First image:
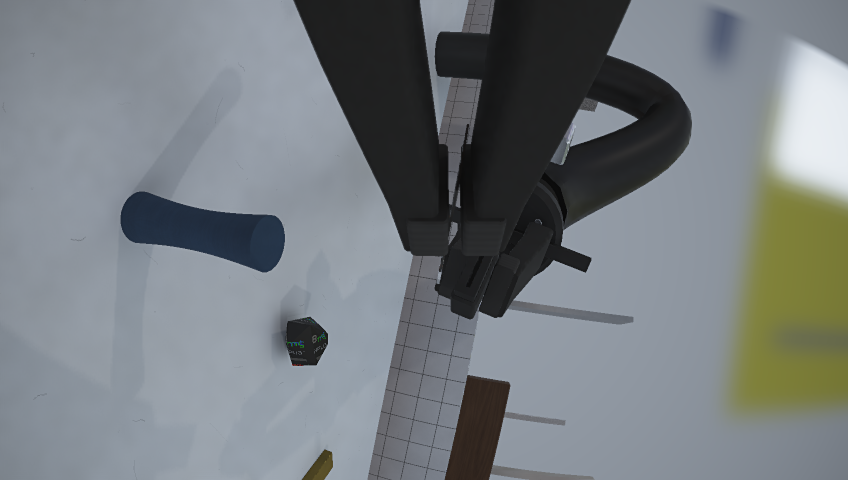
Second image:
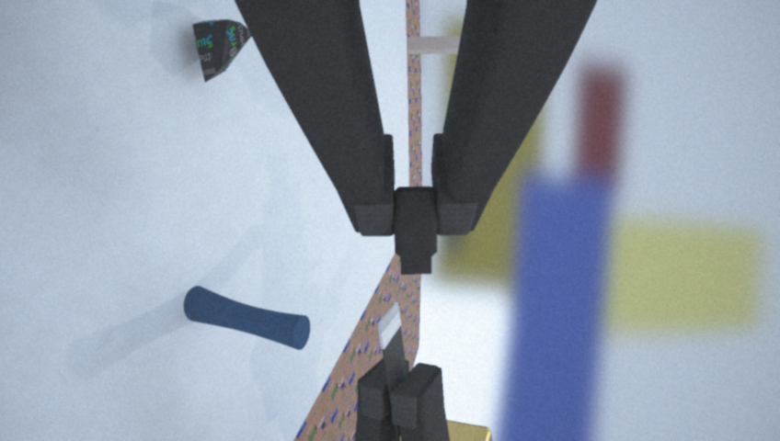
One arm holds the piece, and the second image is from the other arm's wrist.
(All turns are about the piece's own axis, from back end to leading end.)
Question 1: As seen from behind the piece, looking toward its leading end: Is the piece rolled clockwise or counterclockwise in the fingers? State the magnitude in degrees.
clockwise, 9°
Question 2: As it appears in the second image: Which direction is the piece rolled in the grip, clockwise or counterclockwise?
counterclockwise
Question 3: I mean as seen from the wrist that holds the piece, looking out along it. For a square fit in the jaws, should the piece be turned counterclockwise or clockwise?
counterclockwise
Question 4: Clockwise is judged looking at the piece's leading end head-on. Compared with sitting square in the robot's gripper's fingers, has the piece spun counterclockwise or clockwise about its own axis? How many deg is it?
counterclockwise, 9°
